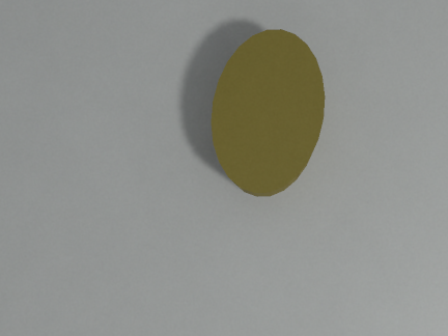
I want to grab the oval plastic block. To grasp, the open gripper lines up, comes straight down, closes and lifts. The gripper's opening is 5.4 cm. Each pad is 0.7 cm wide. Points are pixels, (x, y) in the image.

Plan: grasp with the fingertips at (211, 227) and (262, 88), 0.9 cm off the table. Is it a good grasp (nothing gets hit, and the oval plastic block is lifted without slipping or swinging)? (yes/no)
no
